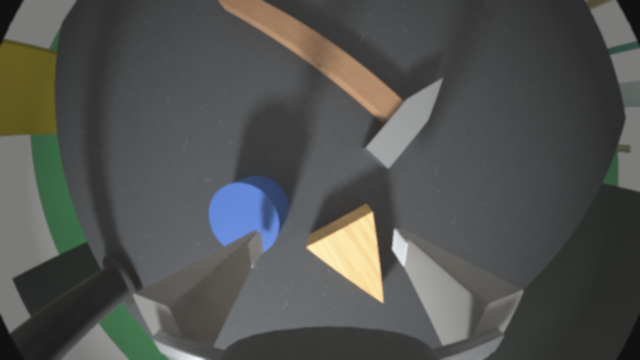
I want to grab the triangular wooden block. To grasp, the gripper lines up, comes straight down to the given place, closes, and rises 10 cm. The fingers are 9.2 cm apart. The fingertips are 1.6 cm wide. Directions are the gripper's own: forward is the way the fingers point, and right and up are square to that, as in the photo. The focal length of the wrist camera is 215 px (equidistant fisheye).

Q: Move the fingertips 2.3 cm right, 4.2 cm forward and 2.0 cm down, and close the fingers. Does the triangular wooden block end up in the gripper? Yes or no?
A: Yes

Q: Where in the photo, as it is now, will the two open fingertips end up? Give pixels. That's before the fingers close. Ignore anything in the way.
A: (302, 243) and (402, 240)

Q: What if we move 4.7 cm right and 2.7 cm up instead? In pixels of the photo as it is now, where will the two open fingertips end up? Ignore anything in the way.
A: (328, 204) and (453, 199)
